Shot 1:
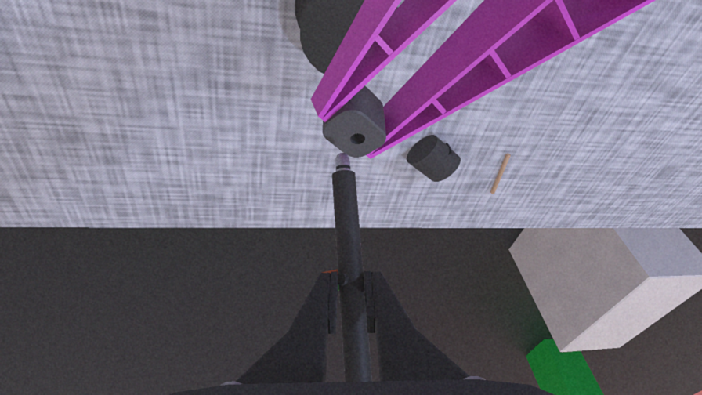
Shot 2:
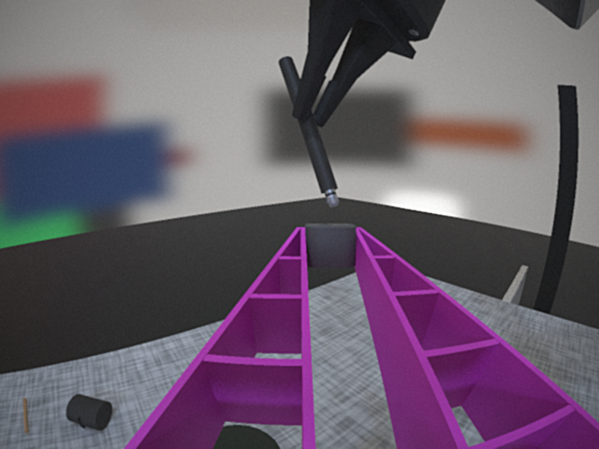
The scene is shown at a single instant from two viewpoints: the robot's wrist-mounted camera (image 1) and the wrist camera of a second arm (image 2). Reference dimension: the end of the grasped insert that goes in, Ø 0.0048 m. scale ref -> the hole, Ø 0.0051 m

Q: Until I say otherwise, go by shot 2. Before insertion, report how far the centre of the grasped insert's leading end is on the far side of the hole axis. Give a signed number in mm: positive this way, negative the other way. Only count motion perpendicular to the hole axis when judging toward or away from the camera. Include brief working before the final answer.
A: Shot 2: leading end at (334,206), hole at (326,224)
Shot 1: leading end at (342,154), hole at (357,138)
Let g be the gap along the axis, d the offset away from shot 2's camera, and s the offset to the right in shot 2
s ≈ 3.3 mm
In shot 2 it looks 7.7 mm out along the axis: 1.0 g + 0.07 d = 7.7
In shot 1 it looks -5.2 mm across the axis (right is positive): -0.84 d - 0.54 s = -5.2
Solving: g = 7.4 mm, d = 4.1 mm
Answer: 4.1
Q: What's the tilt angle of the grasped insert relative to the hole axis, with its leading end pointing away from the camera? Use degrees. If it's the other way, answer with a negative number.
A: -8
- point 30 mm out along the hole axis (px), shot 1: (360,211)
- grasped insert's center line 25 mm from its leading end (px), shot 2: (316,151)
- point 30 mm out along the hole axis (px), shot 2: (326,150)
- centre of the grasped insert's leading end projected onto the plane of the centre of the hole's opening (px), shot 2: (334,224)
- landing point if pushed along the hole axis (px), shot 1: (341,138)
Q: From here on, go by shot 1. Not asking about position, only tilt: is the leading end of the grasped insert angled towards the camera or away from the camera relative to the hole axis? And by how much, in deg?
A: 19 deg towards
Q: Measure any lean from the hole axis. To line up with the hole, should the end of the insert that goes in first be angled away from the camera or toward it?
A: away
